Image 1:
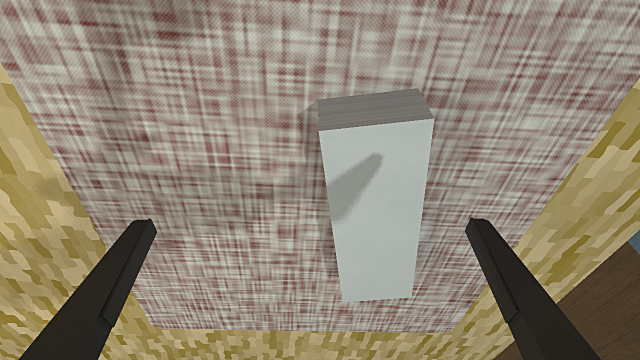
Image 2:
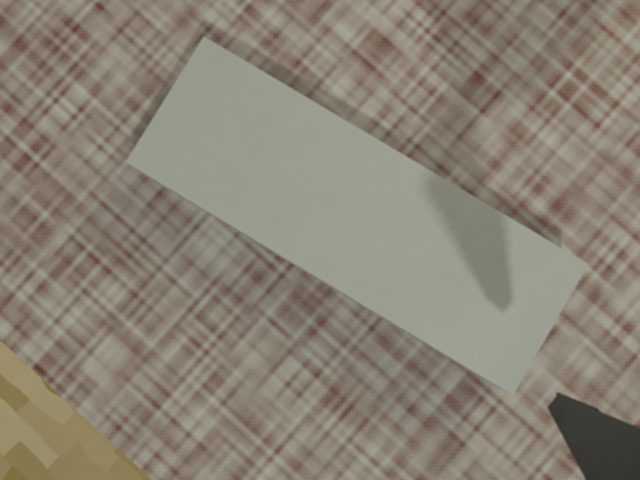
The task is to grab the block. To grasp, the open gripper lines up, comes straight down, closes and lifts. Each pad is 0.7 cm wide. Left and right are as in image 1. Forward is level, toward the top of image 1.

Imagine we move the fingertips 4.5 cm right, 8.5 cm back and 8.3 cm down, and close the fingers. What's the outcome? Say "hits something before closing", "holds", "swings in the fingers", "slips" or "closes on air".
holds

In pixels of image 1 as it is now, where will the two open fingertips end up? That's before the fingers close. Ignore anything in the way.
(299, 214) and (453, 214)

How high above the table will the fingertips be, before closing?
1.6 cm

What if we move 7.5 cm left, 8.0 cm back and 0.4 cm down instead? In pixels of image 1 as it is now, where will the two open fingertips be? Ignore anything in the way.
(61, 325) and (276, 323)

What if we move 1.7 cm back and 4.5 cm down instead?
(199, 177) and (425, 177)

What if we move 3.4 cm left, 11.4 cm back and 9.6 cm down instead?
(202, 227) and (340, 227)

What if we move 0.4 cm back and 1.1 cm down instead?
(167, 209) and (455, 209)

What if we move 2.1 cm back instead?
(171, 259) and (452, 258)

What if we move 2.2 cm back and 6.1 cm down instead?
(209, 164) and (415, 165)

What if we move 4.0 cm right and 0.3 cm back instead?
(270, 229) and (574, 228)

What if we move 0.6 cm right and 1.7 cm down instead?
(185, 191) and (466, 190)
